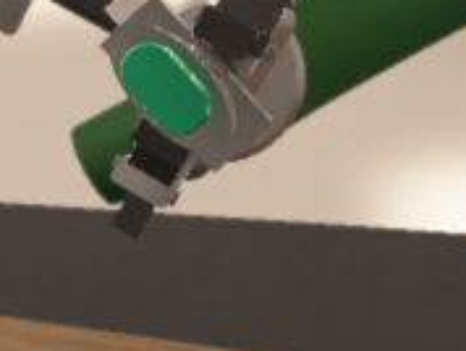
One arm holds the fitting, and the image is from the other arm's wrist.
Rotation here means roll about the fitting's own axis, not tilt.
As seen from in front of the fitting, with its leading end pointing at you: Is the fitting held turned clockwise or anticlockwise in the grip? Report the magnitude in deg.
18 degrees clockwise
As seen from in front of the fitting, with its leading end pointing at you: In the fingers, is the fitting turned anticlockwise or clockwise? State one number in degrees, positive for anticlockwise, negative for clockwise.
-18
